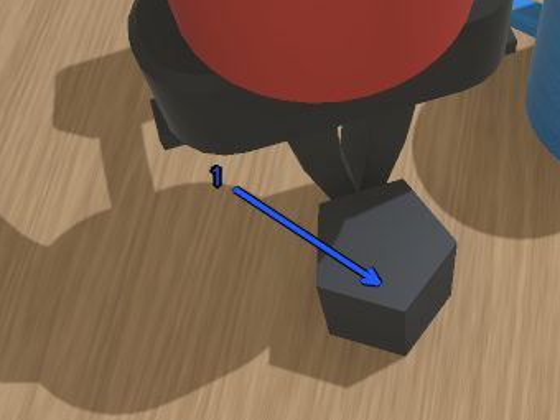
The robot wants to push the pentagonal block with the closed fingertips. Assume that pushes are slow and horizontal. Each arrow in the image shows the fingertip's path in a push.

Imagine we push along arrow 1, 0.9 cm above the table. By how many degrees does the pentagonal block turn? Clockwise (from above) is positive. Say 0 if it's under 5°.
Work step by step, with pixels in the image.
The push goes from (236, 189) to (377, 282).
In the image, it goes mostly right.
The center of mass is at (382, 271). Projected to the push's height, it's at (383, 286).
The push's line passes through the center of mass.
Pushing right, through the center of mass, slides it with almost no turn.
Answer: 0
